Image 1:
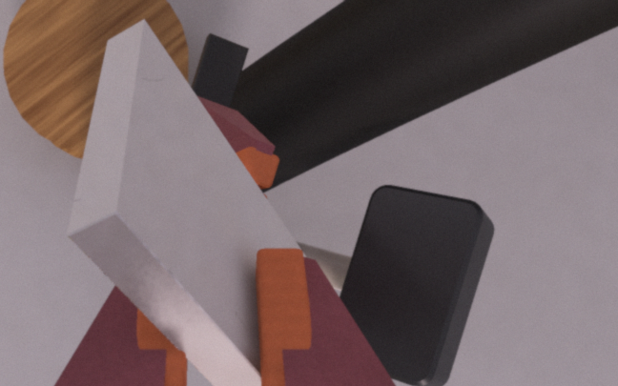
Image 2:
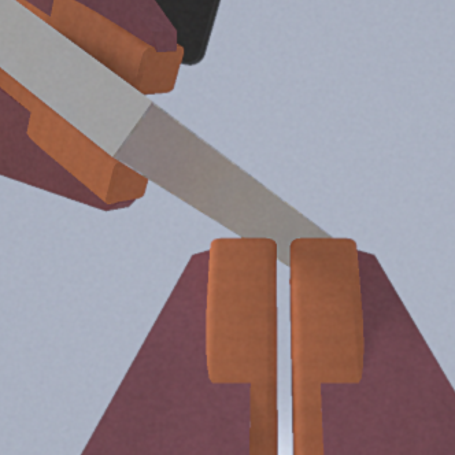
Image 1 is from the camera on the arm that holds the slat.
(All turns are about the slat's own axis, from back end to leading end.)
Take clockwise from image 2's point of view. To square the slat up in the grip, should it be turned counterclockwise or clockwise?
counterclockwise
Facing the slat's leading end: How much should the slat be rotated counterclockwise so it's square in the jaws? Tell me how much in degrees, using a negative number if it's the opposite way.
30.4
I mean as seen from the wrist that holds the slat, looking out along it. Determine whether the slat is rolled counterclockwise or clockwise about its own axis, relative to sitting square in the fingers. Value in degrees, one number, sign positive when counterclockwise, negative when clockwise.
30.4
